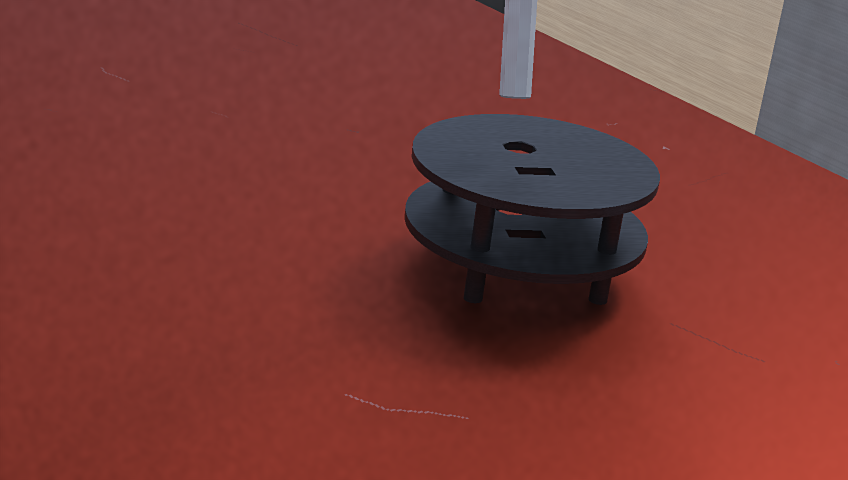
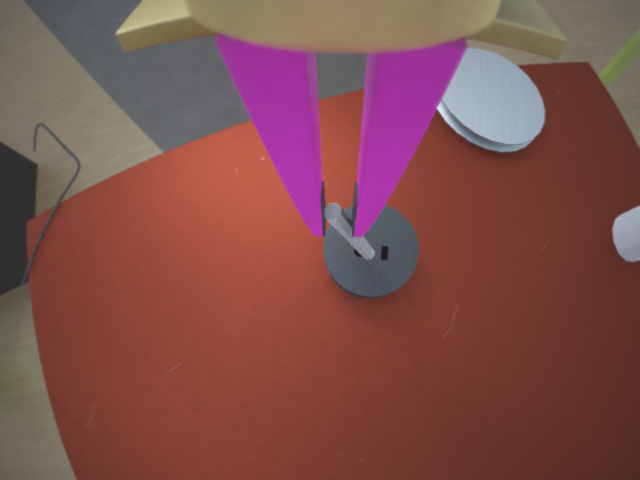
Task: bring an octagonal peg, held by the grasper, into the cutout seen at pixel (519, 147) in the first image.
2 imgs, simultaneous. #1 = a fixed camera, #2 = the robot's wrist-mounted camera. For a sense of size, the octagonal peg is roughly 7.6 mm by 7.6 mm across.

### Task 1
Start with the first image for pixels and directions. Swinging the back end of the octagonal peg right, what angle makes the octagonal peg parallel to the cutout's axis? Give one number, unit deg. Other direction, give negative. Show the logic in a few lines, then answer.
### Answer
Tip at [515, 97]
20 mm back along its center line: [520, 19]
If it were straight, that would be at [525, 23]
The difference has a component of 6.4 px left
At about 3.93 px/mm, that's 6.4 / 3.93 = 1.6 mm
Its back end leans asin(1.6 / 20) = 5° that way, so its tip points right
=> 5
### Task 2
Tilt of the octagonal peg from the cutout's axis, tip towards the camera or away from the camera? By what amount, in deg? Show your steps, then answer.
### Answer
If it were straight, the octagonal peg would be seen about 71° from end-on
It's seen about 86° from end-on
Its back end leans 86 - 71 = 15° away from the camera, so its tip points towards the camera
=> 15 degrees towards
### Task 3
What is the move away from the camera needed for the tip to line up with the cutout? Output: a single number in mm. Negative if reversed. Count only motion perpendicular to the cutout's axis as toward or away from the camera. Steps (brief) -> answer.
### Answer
The first image: tip at [515, 97], cutout at [519, 147]
The second image: tip at [368, 253], cutout at [360, 250]
Let g be the gap along the axis, d the offset away from the first image's camera, and s the offset to the right in the first image
s ≈ -3.1 mm
In the first image it looks 12.5 mm out along the axis: 0.94 g + 0.35 d = 12.5
In the second image it looks 5.4 mm across the axis (right is positive): -1.0 d + 0.05 s = 5.4
Solving: g = 15.4 mm, d = -5.6 mm
=> 5.6
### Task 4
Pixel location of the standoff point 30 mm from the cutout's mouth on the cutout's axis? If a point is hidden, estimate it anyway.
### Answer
[535, 39]
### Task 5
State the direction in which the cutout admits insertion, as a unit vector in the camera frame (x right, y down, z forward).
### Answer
[-0.11, 0.90, 0.42]
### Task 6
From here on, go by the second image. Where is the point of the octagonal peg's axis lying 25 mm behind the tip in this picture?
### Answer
[360, 244]
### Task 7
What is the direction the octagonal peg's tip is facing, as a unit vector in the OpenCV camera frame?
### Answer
[0.30, 0.22, 0.93]
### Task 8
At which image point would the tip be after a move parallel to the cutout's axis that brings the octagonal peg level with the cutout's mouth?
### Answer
[366, 257]
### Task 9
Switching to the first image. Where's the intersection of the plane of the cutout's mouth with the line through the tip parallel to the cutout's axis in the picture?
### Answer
[507, 152]
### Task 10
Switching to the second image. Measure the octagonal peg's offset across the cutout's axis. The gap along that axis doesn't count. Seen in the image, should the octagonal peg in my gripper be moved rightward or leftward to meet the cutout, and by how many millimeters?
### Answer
Leftward, 3.9 mm
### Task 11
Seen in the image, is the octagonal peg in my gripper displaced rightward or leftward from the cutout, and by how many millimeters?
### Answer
Rightward, 3.9 mm
